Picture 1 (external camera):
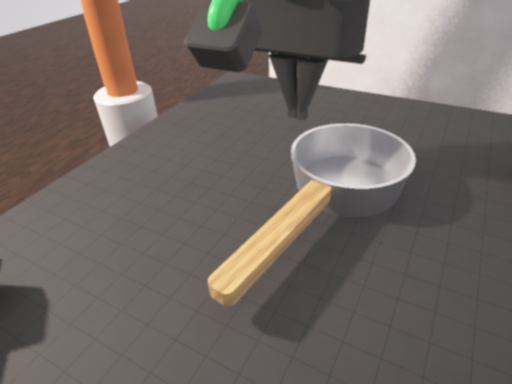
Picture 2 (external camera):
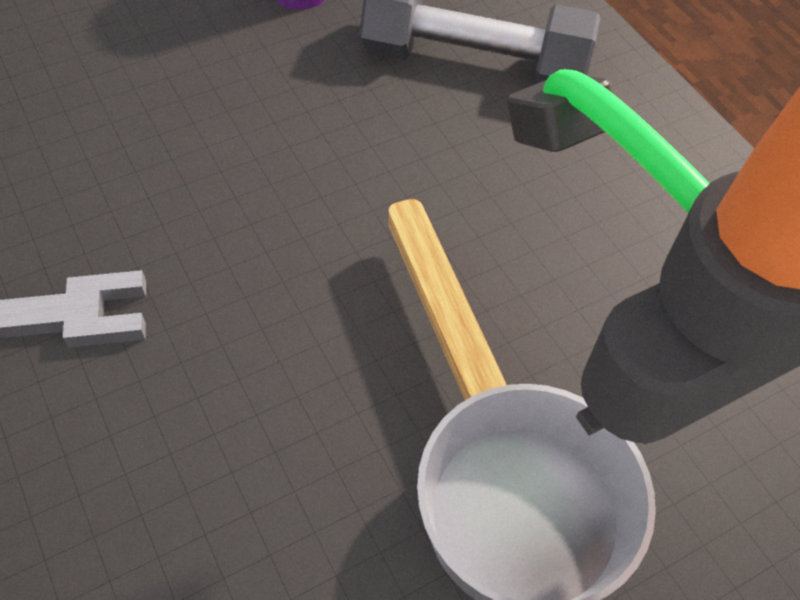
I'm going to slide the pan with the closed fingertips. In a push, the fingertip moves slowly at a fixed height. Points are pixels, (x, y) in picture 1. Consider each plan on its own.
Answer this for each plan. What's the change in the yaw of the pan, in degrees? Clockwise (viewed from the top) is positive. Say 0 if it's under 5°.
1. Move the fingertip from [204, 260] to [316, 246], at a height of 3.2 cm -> -25
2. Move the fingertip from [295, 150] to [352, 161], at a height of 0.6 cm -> 41
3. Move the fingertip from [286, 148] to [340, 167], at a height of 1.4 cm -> 21
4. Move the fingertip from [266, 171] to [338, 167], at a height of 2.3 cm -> 14
